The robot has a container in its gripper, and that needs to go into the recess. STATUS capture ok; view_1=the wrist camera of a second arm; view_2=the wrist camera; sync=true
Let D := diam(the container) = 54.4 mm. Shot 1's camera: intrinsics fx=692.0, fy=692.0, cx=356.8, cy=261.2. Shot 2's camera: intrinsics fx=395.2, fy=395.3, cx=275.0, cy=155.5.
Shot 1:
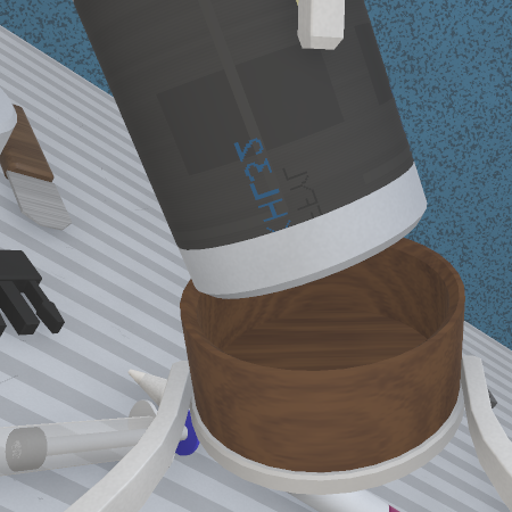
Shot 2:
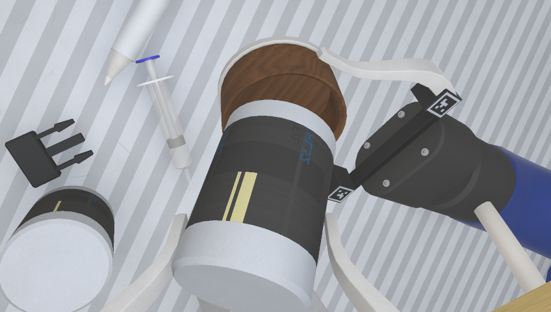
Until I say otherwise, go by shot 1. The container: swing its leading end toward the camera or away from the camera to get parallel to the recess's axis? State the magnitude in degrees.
away, 13 degrees

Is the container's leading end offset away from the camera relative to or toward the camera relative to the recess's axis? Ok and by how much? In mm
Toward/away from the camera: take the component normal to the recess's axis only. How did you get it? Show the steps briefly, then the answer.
Shot 1: leading end at (313, 248), recess at (323, 288)
Shot 2: leading end at (281, 137), recess at (284, 124)
Let g be the gap along the axis, d the offset away from shot 1's camera, and s the offset to the right in shot 1
s ≈ -1.7 mm
In shot 1 it looks 9.1 mm out along the axis: 0.86 g + 0.51 d = 9.1
In shot 2 it looks 5.6 mm out along the axis: 0.66 g - 0.49 d - 0.57 s = 5.6
Solving: g = 9.0 mm, d = 2.7 mm
=> away, 2.7 mm

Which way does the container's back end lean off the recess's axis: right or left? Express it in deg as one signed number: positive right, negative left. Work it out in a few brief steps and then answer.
Leading end at (313, 248)
50 mm back along its center line: (231, 25)
If it were straight, that would be at (299, 14)
The difference has a component of 71.7 px left
At about 5.09 px/mm, that's 71.7 / 5.09 = 14.1 mm
Its back end leans asin(14.1 / 50) = 16° that way, so its leading end points right
=> -16

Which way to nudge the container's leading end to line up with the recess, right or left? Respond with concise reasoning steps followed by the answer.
Leading end at (313, 248), recess at (323, 288)
Gap along the axis ≈ 9.0 mm
Pushed straight in, it lands at (315, 282)
Its miss has a component of 7.4 px left
Scale that way ≈ 4.37 px/mm
Offset = 7.4 / 4.37 = 1.7 mm
=> right

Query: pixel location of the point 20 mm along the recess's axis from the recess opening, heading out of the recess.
(318, 207)

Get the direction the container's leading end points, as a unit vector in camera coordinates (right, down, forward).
[0.32, 0.91, 0.27]

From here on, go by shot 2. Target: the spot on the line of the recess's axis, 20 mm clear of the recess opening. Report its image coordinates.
(290, 152)

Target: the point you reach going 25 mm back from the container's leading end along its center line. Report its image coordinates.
(269, 178)

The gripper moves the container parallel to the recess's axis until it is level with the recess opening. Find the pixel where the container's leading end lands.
(278, 125)
